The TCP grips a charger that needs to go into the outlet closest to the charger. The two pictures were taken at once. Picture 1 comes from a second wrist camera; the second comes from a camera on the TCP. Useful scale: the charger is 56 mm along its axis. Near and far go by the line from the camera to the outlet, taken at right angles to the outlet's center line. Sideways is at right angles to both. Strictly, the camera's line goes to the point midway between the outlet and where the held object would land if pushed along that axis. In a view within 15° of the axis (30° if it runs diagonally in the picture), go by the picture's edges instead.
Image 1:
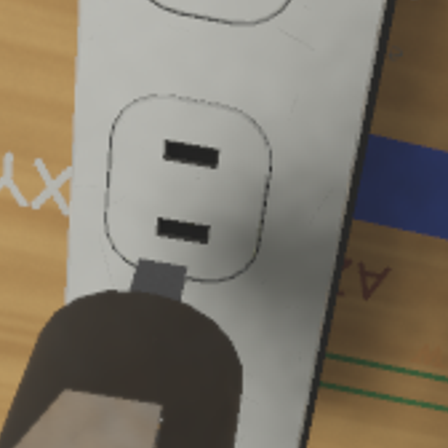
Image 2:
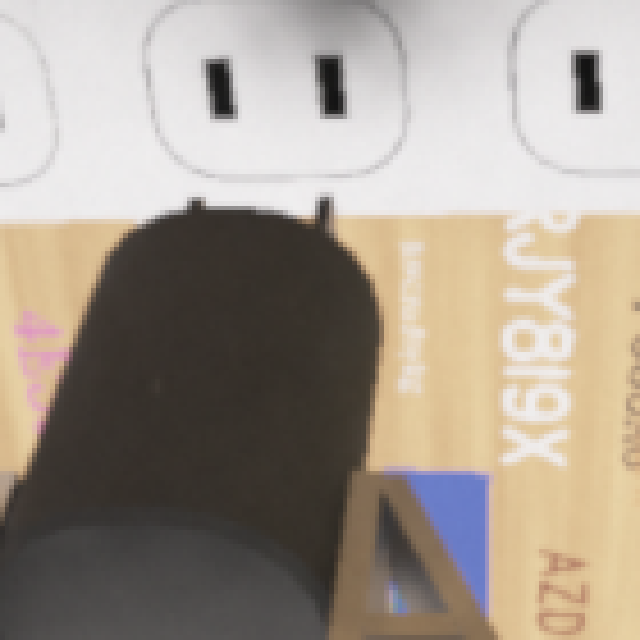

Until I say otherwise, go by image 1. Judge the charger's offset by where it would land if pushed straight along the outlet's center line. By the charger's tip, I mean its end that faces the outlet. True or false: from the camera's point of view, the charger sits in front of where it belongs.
False
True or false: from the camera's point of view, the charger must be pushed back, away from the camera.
False
